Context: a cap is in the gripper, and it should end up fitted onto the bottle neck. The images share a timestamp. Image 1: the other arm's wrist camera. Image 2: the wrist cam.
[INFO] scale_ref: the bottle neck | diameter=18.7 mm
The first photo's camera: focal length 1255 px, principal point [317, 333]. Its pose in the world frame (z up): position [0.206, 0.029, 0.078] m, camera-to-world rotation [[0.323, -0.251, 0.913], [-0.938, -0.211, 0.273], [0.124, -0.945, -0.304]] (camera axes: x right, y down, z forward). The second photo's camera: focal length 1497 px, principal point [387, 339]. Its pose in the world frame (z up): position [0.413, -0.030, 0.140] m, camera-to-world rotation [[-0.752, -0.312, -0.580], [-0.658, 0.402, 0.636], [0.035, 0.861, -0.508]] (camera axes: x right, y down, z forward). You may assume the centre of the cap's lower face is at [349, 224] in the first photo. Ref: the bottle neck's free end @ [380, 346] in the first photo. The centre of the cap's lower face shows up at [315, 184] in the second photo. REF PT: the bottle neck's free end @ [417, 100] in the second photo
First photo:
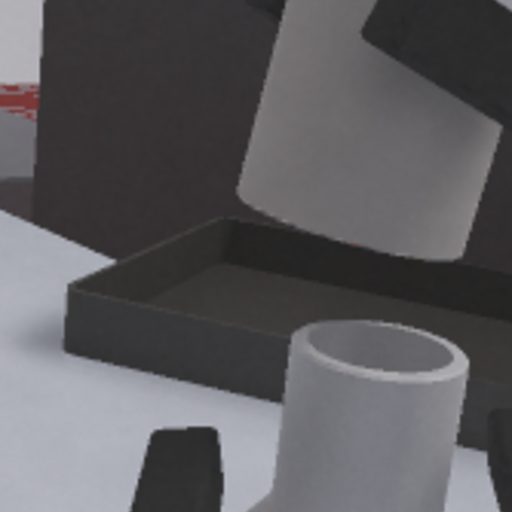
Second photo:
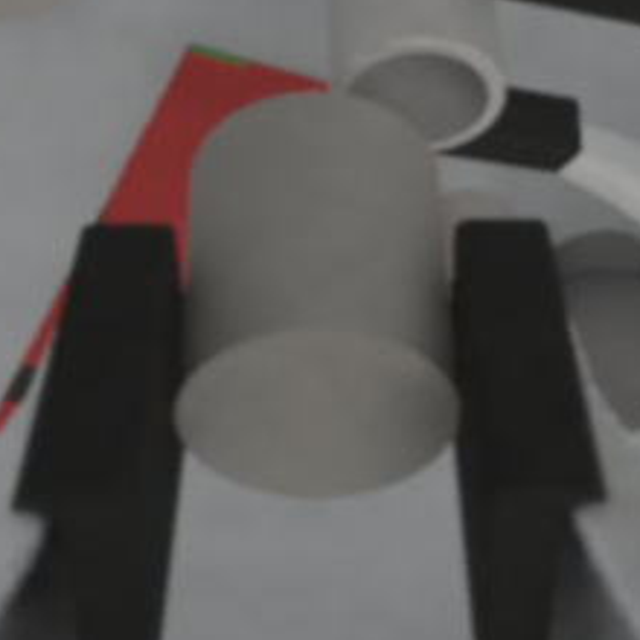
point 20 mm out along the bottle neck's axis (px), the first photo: [408, 157]
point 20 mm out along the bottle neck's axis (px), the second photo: [426, 258]
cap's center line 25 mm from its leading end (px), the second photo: [317, 377]
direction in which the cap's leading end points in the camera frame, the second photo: [-0.04, -0.77, 0.63]
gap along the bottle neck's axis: 0.0104 m
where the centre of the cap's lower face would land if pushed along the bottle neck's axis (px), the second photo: [314, 105]
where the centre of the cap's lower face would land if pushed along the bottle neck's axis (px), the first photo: [337, 314]
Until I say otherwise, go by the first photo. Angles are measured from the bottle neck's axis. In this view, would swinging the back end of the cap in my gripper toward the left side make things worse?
No
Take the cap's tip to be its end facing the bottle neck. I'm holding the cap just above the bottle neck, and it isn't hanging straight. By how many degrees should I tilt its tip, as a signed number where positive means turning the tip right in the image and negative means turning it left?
8°
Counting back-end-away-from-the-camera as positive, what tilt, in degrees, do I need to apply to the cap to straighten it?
-4 degrees
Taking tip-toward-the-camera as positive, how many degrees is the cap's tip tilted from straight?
4 degrees
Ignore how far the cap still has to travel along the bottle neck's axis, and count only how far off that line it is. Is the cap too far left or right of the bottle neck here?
left
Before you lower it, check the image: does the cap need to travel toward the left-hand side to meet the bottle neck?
No
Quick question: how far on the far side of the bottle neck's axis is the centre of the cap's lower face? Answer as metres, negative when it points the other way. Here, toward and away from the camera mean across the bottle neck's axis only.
0.0096
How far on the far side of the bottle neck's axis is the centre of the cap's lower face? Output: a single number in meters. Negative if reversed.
0.0096
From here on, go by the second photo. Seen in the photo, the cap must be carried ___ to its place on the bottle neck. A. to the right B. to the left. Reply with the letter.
A
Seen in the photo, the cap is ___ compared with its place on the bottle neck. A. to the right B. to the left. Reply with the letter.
B
